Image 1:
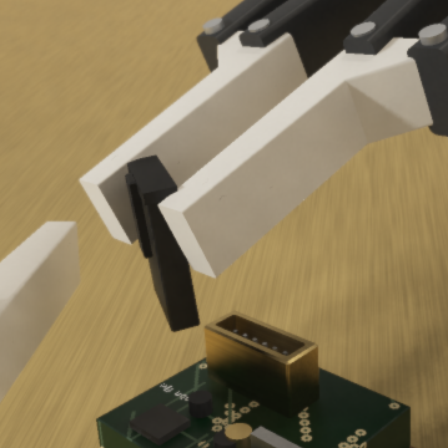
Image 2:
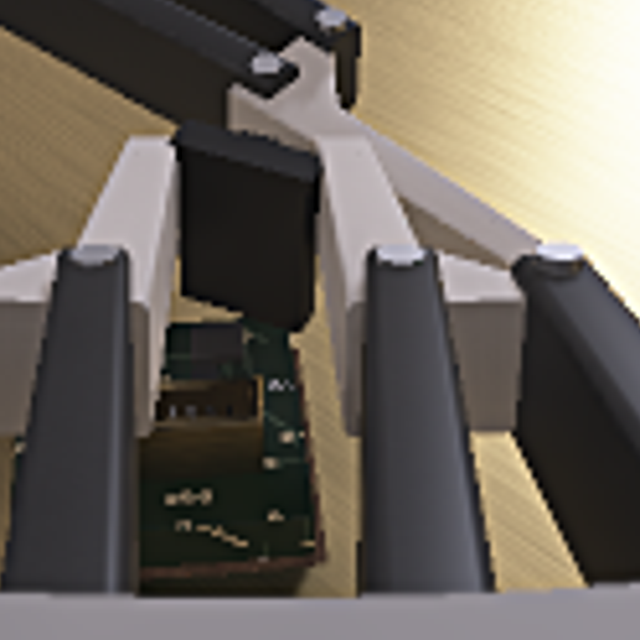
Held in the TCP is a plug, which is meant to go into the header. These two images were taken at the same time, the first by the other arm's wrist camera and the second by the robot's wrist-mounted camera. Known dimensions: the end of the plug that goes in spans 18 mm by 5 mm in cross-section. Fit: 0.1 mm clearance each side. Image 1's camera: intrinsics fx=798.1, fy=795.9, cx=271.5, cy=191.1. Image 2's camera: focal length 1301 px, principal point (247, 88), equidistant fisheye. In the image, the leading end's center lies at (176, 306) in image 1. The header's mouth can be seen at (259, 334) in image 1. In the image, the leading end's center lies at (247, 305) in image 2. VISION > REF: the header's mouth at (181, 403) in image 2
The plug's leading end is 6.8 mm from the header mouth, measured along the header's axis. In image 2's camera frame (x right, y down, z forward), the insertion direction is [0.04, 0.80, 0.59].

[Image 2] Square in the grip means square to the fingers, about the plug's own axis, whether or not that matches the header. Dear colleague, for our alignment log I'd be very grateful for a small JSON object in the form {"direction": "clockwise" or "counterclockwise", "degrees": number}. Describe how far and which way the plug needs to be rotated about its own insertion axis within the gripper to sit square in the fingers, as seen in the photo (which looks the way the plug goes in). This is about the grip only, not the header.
{"direction": "counterclockwise", "degrees": 26}

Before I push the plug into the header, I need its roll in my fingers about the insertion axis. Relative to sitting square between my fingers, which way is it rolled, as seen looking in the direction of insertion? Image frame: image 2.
Clockwise

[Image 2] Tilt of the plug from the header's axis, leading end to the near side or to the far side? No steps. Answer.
Near side

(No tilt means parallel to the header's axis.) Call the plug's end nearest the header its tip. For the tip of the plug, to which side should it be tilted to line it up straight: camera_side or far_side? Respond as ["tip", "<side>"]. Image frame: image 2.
["tip", "far_side"]

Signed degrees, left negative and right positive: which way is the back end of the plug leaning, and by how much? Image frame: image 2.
+3°

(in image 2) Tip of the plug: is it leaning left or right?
Left.

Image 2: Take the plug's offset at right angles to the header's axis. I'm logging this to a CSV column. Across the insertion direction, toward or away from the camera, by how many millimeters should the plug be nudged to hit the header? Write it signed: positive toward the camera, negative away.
10.5

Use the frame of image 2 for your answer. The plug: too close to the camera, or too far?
Too far

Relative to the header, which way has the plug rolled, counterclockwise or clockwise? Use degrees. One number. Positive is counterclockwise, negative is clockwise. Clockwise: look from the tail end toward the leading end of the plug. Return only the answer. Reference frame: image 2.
-30

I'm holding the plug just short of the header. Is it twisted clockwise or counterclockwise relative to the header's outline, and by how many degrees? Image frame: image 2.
Clockwise, 30 degrees.
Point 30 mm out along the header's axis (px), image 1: (249, 177)
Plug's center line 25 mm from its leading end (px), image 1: (150, 175)
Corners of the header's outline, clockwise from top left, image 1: (213, 324), (234, 314), (307, 344), (287, 356)
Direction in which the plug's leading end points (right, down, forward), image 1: [0.13, 0.93, 0.34]
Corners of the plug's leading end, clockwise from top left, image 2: (196, 275), (315, 313), (300, 336), (179, 297)
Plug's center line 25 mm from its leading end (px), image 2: (247, 152)
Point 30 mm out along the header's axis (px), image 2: (162, 237)
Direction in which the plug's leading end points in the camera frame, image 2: [0.00, 0.85, 0.53]
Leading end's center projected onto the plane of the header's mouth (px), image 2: (248, 339)
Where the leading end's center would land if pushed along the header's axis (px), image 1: (179, 340)

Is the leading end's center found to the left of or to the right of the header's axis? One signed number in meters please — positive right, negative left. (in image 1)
-0.0144

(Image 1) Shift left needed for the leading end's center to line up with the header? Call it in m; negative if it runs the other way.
-0.0144
